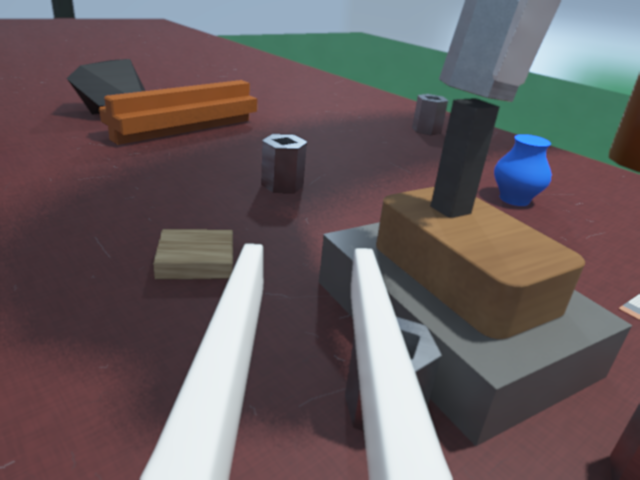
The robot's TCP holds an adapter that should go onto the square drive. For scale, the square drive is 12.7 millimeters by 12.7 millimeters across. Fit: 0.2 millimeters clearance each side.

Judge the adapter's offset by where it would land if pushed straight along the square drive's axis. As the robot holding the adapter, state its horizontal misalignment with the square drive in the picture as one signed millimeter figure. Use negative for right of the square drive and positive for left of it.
+1.6 mm

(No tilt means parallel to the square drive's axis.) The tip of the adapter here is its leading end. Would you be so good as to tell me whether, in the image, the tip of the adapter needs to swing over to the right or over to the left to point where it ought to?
It needs to swing 7.0° over to the right.

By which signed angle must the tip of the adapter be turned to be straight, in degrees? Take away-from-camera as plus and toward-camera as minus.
+5.7°

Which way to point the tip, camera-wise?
Away from the camera.

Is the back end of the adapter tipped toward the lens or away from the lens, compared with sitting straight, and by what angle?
Away from the lens, 5.7°
